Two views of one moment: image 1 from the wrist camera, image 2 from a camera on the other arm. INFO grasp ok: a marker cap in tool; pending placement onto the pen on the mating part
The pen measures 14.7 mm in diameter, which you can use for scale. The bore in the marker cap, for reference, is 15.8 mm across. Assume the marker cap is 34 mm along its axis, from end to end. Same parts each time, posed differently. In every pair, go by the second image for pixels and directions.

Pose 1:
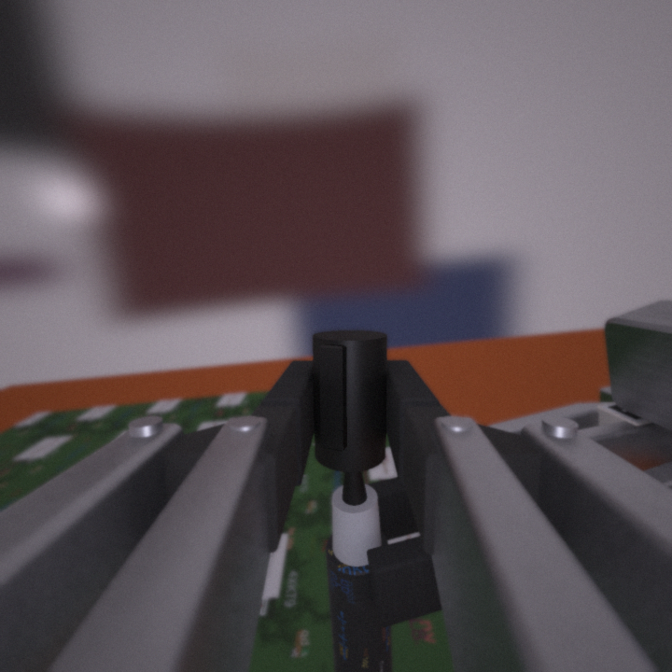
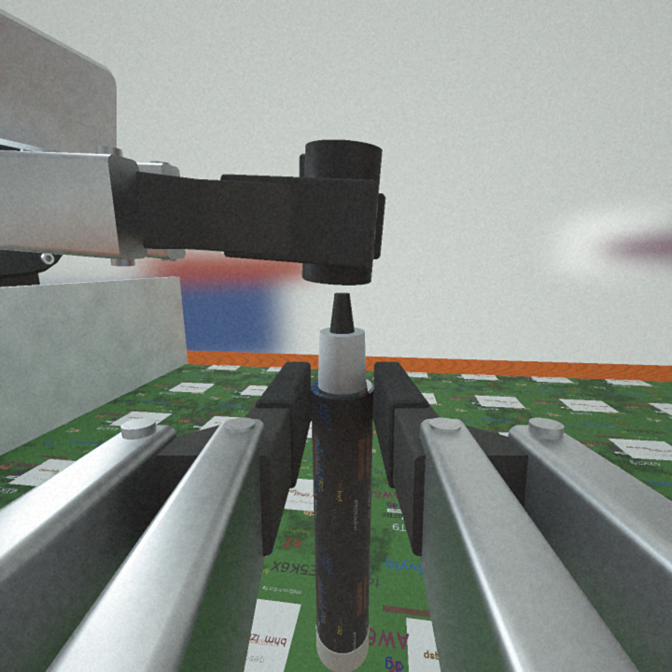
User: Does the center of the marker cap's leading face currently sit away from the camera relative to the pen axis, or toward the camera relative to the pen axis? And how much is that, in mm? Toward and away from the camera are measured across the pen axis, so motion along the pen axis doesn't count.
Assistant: 1 mm away
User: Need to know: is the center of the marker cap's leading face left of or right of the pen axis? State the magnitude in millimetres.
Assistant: 2 mm left
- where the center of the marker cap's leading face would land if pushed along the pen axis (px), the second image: (336, 293)

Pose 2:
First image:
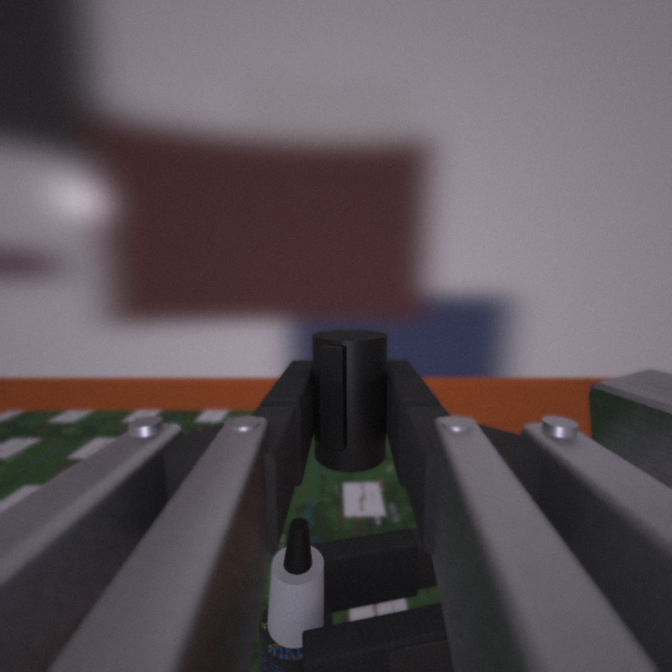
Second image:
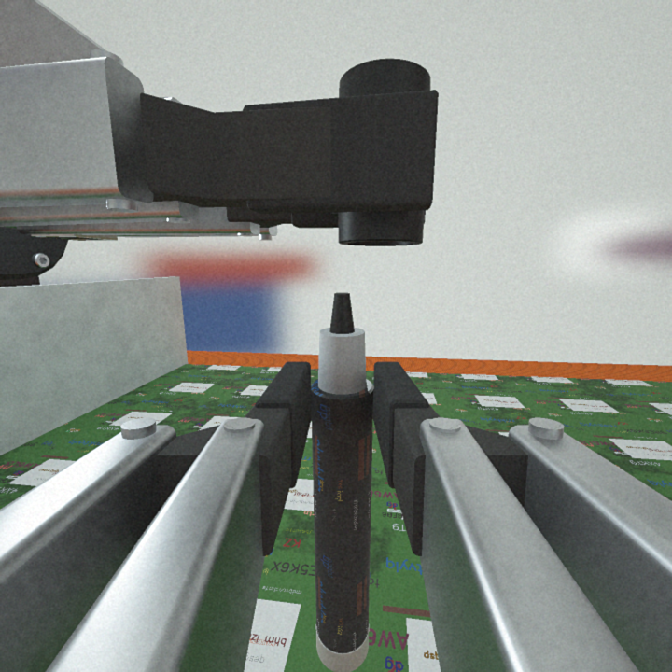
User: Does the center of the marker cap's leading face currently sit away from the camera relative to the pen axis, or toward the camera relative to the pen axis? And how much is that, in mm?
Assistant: 14 mm toward
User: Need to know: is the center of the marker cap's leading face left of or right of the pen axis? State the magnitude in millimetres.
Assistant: 10 mm right
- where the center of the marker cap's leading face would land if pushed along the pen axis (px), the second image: (378, 300)

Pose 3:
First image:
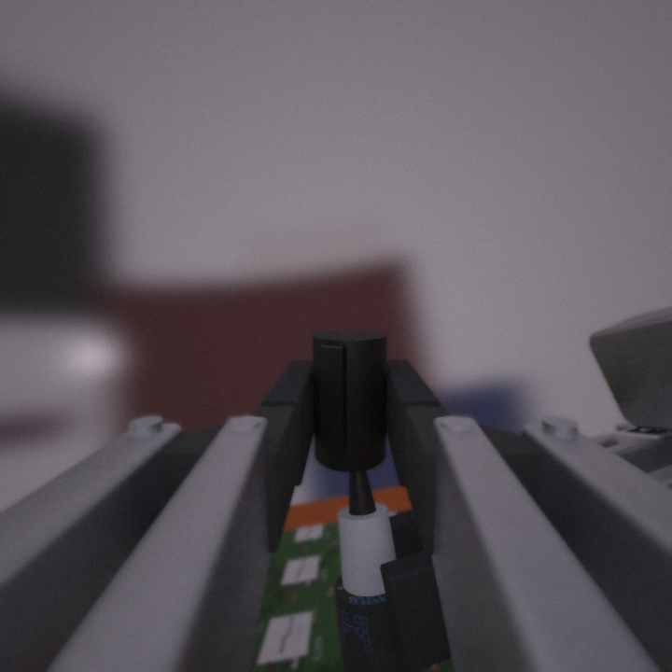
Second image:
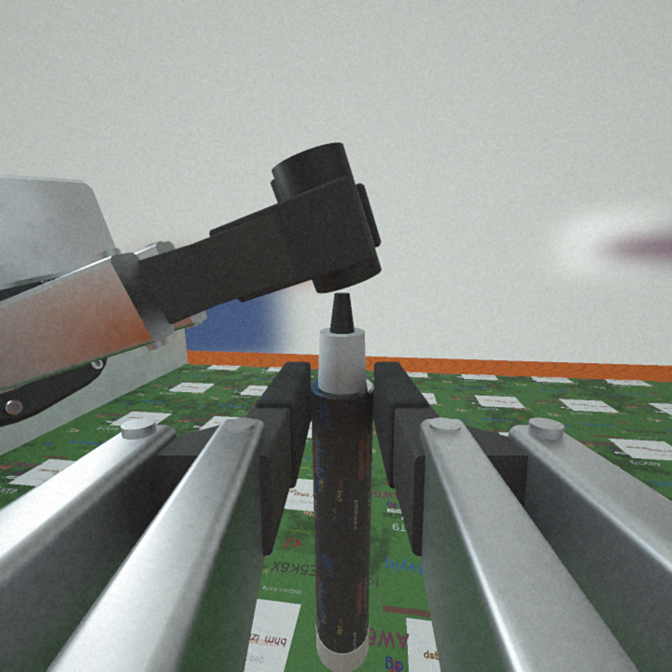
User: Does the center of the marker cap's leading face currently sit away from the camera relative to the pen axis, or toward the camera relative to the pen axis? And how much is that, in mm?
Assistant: 1 mm away
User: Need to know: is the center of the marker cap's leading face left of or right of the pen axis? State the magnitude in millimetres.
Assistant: 2 mm right
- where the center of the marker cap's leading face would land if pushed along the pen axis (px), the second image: (348, 292)

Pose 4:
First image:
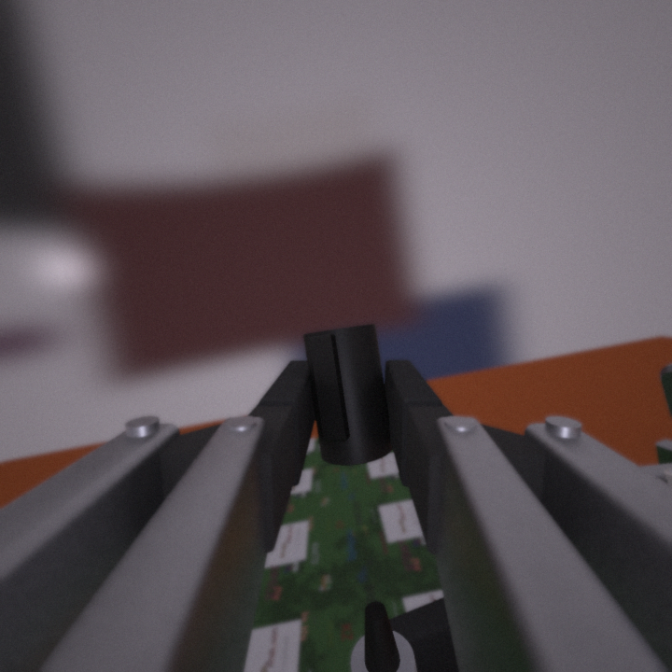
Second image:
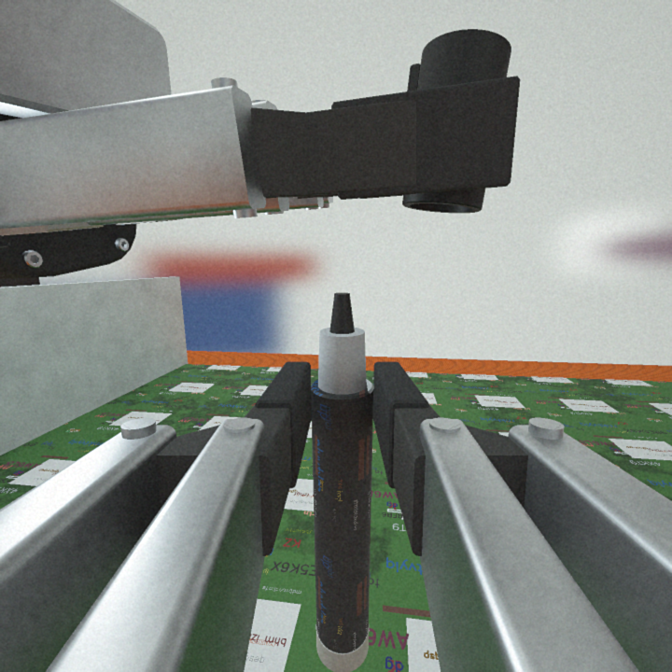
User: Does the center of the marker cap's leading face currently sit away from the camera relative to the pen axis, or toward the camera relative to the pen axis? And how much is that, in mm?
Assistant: 2 mm toward
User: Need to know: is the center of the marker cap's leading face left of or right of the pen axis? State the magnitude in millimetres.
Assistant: 26 mm right
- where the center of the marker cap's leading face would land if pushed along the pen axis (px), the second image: (435, 295)

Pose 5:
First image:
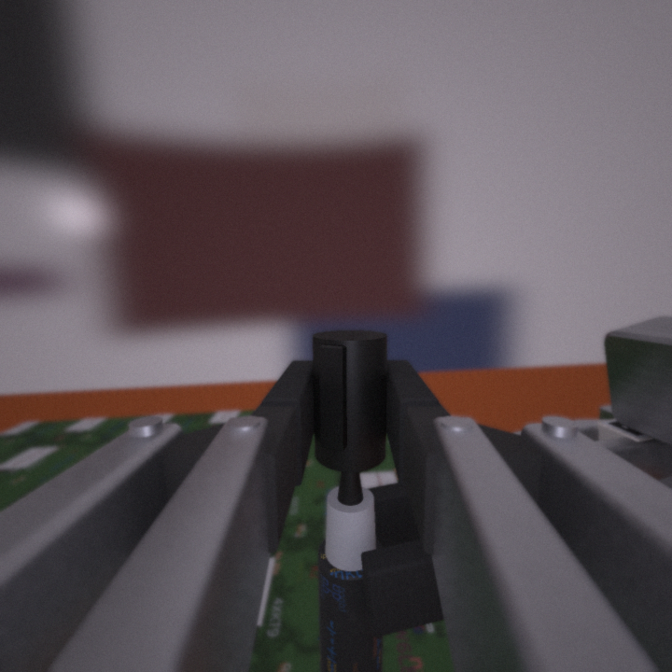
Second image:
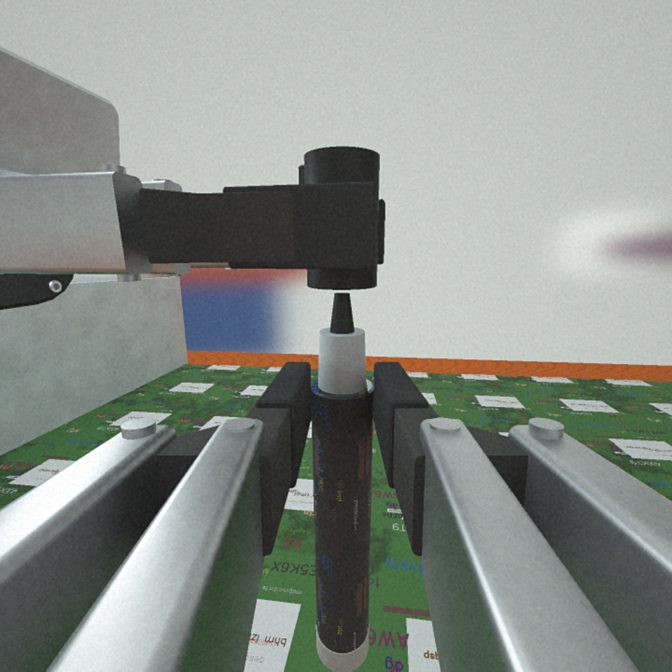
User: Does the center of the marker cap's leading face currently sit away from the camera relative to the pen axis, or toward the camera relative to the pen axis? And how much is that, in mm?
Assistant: 0 mm
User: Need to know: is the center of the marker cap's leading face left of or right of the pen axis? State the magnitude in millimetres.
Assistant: 0 mm
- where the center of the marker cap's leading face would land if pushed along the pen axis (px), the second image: (342, 293)
